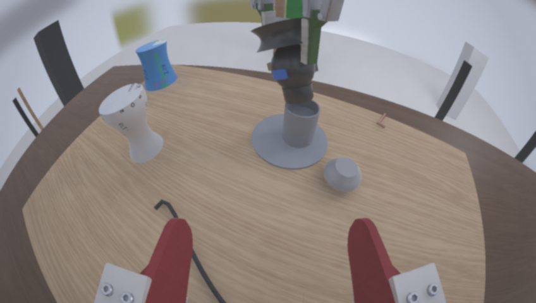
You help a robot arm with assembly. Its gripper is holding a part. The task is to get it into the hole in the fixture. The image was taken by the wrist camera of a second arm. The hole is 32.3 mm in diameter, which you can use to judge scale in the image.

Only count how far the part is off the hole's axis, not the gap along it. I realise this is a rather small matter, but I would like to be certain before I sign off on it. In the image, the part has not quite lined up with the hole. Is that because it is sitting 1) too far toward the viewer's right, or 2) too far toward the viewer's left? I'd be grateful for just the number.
2
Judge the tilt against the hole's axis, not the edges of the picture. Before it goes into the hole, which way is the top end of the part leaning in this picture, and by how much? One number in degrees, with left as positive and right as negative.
18°
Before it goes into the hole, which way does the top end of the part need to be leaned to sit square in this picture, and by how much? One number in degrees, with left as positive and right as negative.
-18°
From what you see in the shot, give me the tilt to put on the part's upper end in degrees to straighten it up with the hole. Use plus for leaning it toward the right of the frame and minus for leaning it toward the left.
18°
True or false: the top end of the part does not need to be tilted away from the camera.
True
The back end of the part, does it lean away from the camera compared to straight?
Yes
